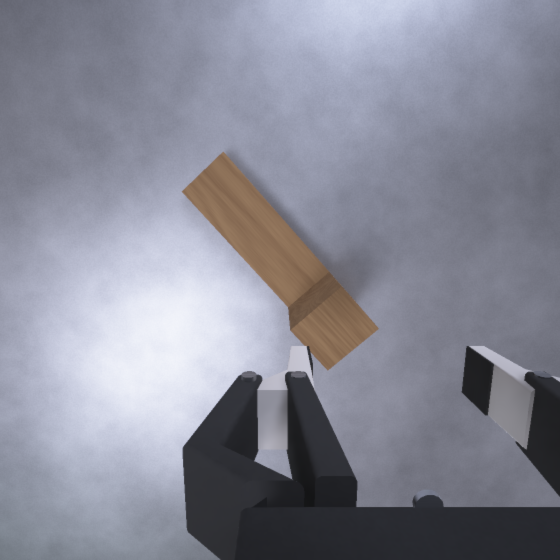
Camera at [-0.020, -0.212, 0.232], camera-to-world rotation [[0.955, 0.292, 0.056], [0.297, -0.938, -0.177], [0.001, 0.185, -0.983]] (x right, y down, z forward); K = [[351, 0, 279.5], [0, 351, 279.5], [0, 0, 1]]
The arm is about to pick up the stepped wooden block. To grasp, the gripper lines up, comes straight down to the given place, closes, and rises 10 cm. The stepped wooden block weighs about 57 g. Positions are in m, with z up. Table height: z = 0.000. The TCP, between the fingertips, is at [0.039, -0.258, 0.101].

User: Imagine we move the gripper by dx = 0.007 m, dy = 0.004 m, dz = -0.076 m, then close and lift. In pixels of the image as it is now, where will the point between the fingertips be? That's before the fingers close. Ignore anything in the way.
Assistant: [361, 312]

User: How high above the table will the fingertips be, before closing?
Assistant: 0.025 m

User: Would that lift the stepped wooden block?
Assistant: No

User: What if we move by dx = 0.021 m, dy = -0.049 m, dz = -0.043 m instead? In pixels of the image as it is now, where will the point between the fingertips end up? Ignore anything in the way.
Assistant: [368, 425]

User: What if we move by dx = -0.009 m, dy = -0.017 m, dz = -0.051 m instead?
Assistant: [331, 351]

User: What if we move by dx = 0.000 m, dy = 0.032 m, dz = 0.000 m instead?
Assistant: [415, 295]

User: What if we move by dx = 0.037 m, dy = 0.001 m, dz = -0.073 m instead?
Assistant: [407, 333]
